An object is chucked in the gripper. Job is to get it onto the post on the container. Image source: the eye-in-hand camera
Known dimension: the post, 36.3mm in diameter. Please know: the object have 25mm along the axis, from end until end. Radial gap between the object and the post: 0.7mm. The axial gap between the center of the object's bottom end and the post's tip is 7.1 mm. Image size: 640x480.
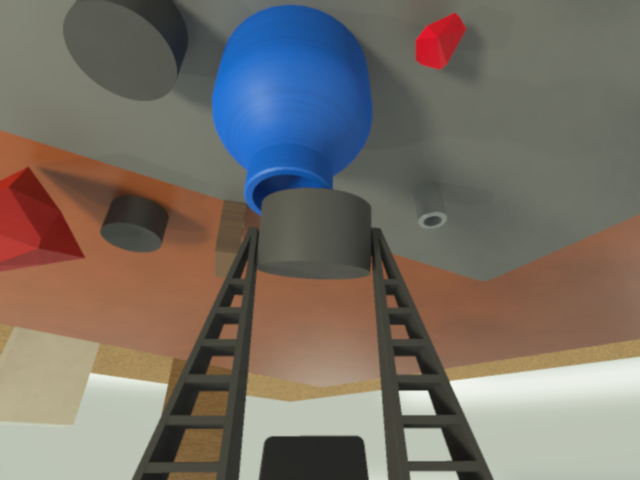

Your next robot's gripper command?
Swing the object's tail end 18.2° to the near side, pivoting on its leading end. Move the object 11.2 mm left and 3.9 mm to the far side. Then push it straight on.
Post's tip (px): (289, 199)
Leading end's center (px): (316, 208)
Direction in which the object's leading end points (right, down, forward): [0.05, -0.97, 0.24]
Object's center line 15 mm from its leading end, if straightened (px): (316, 241)
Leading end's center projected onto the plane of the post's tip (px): (316, 194)
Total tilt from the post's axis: 18.3°
